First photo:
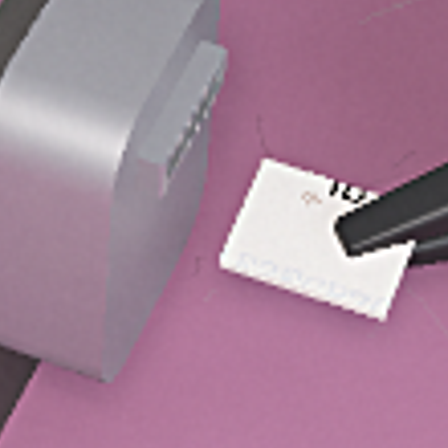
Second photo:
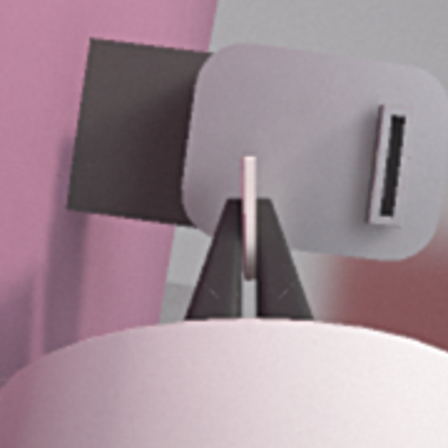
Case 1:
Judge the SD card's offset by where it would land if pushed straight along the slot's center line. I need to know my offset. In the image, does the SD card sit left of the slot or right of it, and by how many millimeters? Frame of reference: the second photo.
Left of it, 37.3 mm
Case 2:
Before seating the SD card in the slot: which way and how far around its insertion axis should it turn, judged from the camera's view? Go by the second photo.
clockwise 8°
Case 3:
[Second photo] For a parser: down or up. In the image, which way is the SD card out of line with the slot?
down
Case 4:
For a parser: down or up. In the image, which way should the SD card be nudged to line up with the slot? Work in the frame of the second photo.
up
